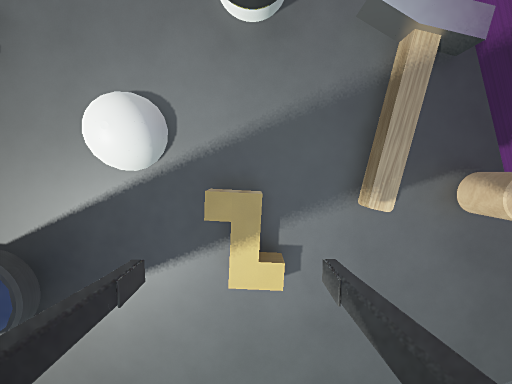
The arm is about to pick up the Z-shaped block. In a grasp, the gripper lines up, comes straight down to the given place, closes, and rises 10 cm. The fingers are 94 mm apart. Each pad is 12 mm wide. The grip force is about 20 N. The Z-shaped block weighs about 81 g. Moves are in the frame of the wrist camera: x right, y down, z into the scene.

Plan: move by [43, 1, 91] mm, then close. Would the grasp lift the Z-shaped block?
No.

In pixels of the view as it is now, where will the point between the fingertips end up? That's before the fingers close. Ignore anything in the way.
[289, 237]

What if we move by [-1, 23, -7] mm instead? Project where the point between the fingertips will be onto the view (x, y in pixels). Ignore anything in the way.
[230, 321]

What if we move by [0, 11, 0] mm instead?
[234, 290]
